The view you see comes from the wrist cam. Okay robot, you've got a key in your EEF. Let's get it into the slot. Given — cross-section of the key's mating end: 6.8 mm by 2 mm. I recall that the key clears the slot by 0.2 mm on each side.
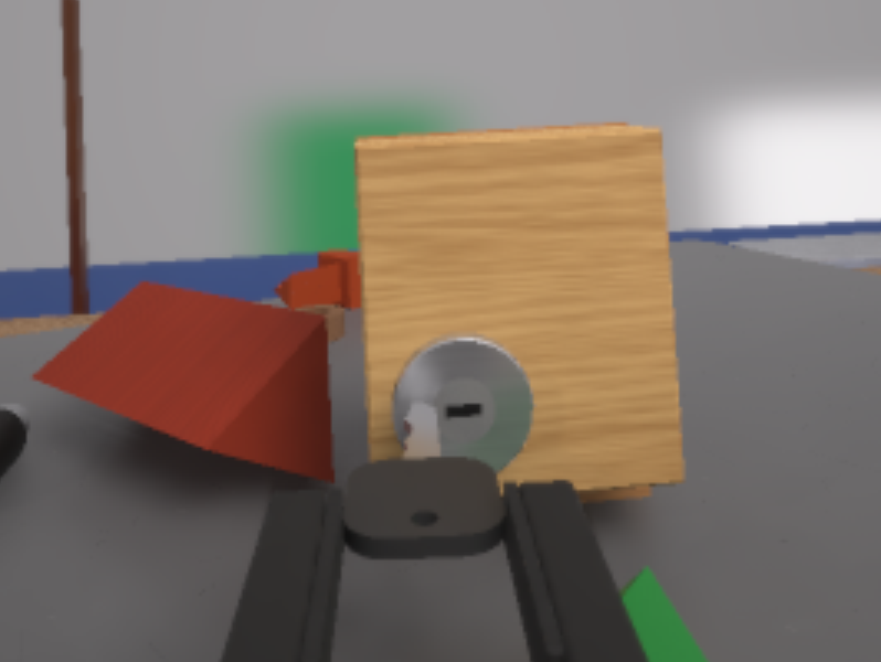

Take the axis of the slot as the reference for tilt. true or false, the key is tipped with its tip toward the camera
true

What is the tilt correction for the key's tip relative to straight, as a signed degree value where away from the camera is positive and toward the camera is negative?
+2°

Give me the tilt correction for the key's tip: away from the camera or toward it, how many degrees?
Away from the camera, 2°

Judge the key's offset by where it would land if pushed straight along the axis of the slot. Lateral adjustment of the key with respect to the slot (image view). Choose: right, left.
Right

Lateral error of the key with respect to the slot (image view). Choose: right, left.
Left

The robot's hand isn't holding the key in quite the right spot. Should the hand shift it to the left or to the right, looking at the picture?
It should shift it to the right.

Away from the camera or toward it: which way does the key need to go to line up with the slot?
away

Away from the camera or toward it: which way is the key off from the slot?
toward

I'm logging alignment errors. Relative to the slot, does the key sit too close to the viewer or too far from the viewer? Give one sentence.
It sits too close to the viewer.
